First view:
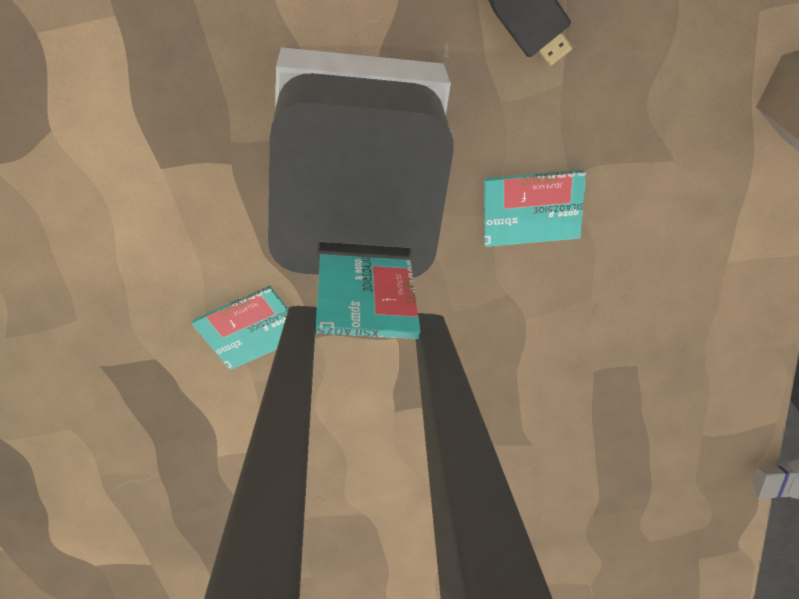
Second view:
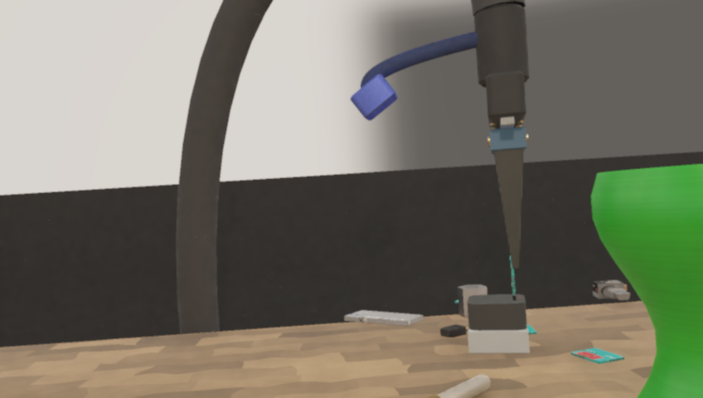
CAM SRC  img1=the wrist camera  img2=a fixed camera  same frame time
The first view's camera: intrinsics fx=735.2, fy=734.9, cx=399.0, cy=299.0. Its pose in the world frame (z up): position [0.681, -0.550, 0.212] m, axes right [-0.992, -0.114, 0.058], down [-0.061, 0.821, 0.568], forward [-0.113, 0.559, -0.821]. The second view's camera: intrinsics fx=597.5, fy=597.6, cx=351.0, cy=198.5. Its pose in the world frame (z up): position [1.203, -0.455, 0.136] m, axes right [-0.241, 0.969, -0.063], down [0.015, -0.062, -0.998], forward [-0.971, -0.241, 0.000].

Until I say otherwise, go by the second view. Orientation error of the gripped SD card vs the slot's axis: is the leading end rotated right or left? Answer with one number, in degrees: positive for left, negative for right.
0
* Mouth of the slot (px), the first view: (364, 250)
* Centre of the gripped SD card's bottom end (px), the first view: (365, 259)
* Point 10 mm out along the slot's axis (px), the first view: (365, 269)
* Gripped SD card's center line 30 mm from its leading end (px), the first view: (367, 328)
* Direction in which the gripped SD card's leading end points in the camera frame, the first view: [-0.06, -0.57, 0.82]
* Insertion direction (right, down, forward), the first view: [-0.06, -0.57, 0.82]
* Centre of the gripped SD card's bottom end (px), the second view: (513, 292)
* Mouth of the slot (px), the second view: (514, 298)
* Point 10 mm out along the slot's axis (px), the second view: (513, 286)
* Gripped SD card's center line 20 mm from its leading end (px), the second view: (512, 269)
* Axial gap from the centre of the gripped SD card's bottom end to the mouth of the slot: 5.1 mm
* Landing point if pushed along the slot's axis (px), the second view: (514, 298)
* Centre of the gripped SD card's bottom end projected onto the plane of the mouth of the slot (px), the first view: (364, 250)
